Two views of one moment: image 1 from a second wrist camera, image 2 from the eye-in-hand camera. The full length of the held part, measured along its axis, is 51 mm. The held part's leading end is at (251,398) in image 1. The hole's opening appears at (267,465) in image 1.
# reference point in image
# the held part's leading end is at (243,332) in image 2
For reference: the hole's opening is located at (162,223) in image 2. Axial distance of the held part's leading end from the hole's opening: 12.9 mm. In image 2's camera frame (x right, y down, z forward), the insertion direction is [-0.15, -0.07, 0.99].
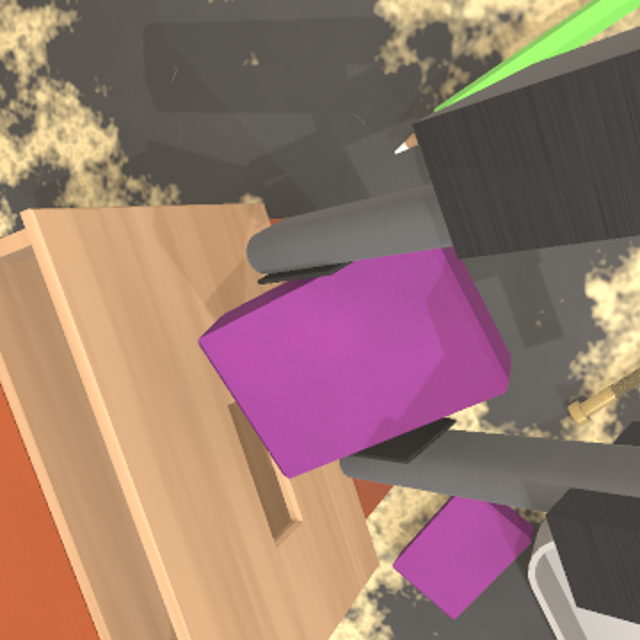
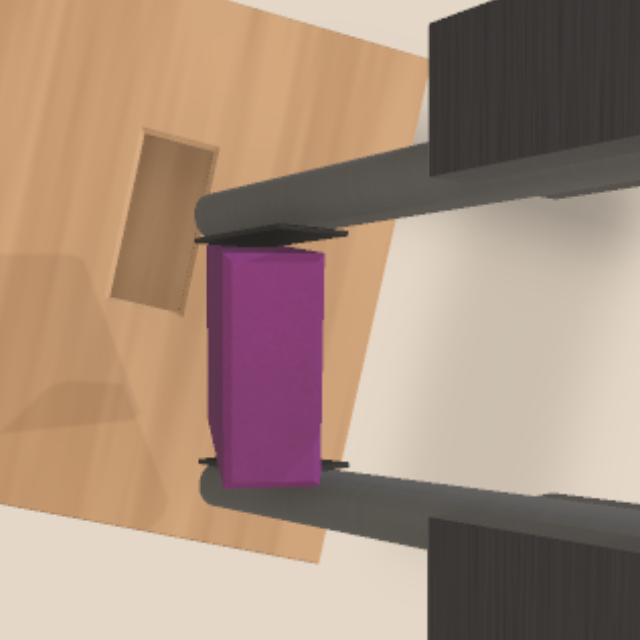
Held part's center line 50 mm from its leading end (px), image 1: (468,298)
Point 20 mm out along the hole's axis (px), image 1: (341,448)
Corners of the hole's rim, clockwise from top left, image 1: (229,405), (257,390), (300,519), (277,542)
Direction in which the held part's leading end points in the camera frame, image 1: [-0.85, 0.36, 0.38]
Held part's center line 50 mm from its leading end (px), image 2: (273,373)
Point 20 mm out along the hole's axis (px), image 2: (166,208)
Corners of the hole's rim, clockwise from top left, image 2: (144,132), (214,150), (179,312), (109,296)
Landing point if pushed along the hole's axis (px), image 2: (235,334)
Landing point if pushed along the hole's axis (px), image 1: (200,412)
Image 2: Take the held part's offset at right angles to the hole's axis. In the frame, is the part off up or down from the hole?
down
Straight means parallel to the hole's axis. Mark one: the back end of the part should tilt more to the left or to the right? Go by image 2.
right
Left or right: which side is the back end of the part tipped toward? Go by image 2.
Left
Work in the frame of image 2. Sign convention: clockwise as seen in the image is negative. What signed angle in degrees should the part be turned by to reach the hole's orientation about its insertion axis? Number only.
-13
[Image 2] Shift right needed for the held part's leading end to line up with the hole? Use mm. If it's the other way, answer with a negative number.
-15.3
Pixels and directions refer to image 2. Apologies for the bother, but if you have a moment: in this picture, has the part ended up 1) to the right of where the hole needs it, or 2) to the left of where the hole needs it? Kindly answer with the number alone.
1
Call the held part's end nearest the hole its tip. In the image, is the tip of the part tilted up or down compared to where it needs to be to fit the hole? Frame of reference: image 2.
up
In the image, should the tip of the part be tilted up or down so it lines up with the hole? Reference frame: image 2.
down
